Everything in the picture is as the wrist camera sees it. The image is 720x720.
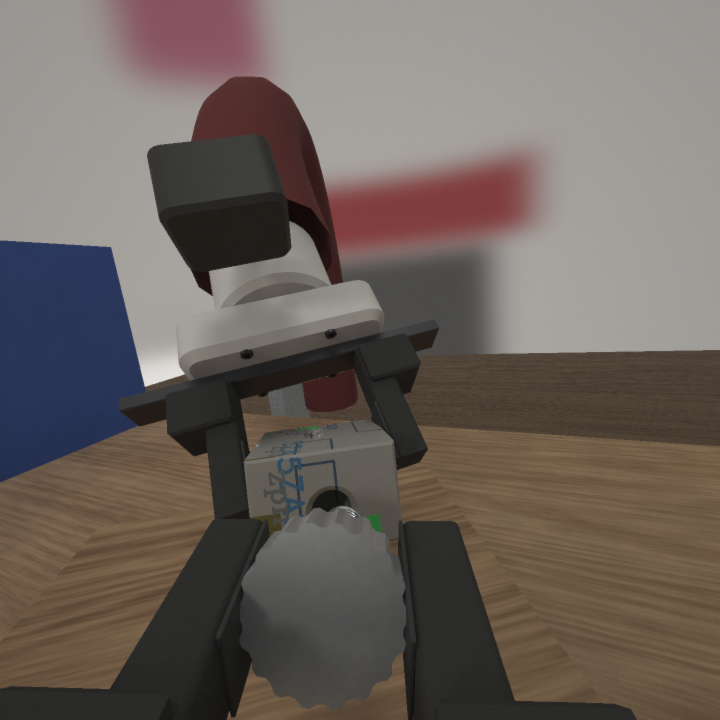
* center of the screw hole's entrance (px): [332, 512]
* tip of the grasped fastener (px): [342, 527]
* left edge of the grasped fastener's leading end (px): [322, 530]
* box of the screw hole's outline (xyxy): [311, 491, 352, 533]
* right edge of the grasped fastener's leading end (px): [363, 524]
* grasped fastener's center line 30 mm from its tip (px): [329, 585]
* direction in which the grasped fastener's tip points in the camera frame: [0.04, 0.12, 0.99]
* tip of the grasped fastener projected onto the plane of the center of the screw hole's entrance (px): [339, 507]
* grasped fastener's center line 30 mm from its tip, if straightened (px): [354, 602]
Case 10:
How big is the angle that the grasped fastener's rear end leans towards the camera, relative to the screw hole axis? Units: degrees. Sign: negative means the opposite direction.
7
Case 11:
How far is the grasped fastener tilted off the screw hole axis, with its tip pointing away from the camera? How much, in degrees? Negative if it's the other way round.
7
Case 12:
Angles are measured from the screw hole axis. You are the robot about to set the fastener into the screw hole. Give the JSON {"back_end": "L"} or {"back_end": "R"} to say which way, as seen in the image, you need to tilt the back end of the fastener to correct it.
{"back_end": "R"}
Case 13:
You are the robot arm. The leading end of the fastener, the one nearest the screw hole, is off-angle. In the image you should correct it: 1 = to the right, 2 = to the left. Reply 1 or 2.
2
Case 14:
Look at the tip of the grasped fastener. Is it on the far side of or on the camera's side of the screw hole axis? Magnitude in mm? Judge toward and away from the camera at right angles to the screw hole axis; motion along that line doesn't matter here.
camera's side, 1.0 mm
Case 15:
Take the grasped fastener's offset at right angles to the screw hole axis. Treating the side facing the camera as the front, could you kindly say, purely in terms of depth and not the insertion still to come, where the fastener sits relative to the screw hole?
In front of it
